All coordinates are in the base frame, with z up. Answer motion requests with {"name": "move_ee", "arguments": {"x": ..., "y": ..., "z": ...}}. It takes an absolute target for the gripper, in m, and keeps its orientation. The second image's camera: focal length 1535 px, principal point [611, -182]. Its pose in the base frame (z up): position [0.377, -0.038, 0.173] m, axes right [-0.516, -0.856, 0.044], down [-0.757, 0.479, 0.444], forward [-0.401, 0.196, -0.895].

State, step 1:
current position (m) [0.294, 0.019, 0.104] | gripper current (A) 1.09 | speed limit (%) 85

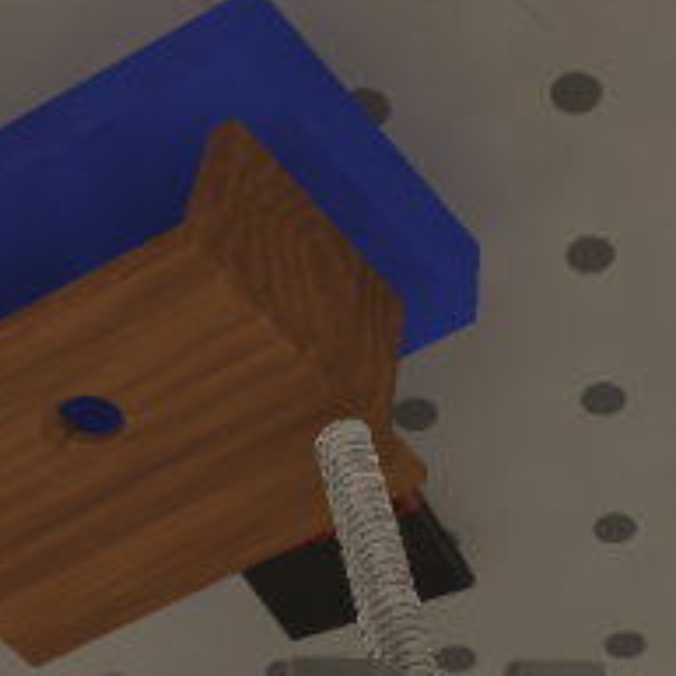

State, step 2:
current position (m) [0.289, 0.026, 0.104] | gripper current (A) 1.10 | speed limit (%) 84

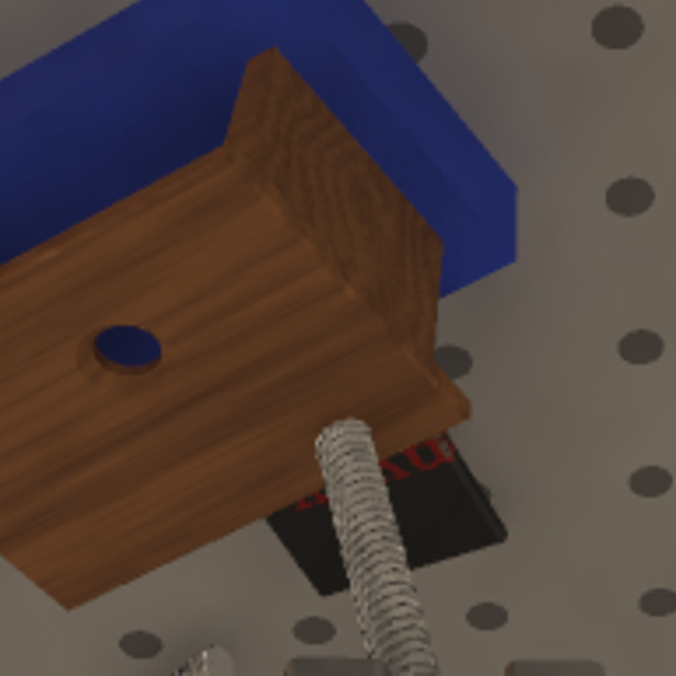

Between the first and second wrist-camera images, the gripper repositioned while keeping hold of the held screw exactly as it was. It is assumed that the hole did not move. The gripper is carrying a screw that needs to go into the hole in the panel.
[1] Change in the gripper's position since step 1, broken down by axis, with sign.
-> [-0.005, 0.007, 0.000]
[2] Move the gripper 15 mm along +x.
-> {"name": "move_ee", "arguments": {"x": 0.304, "y": 0.026, "z": 0.104}}
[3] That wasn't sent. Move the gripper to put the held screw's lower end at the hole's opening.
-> {"name": "move_ee", "arguments": {"x": 0.306, "y": 0.037, "z": 0.103}}
